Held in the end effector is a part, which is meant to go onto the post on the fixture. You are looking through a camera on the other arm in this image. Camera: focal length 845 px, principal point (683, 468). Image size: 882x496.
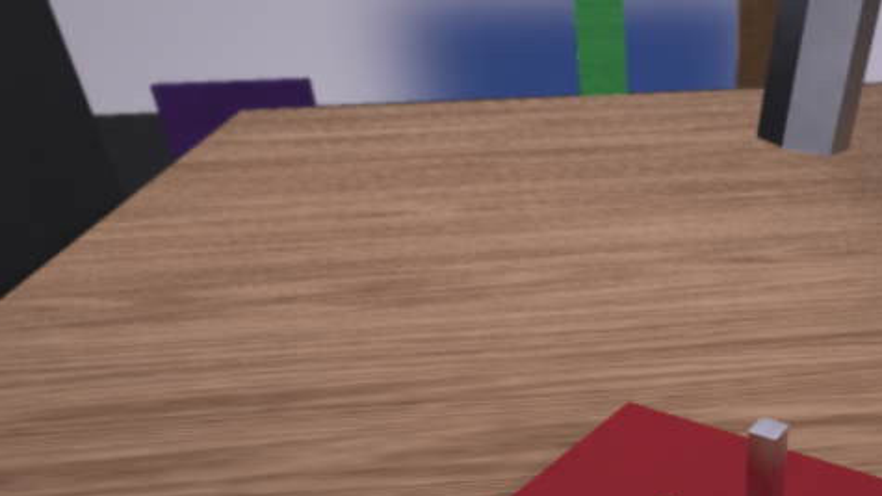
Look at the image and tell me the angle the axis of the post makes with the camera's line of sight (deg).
58 deg
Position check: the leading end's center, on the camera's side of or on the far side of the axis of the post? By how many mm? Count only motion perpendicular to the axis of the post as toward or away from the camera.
Camera's side, 5.2 mm
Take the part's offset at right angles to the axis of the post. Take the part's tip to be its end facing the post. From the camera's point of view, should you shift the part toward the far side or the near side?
The far side
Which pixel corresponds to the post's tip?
(768, 428)
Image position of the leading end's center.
(802, 145)
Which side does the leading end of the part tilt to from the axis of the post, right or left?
Left
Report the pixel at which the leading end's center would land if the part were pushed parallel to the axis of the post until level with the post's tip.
(782, 443)
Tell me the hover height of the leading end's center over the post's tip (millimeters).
56.5 mm
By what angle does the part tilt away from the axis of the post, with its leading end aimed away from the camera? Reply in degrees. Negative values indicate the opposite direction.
-5
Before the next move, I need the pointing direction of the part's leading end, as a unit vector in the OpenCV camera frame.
[-0.13, 0.85, 0.51]
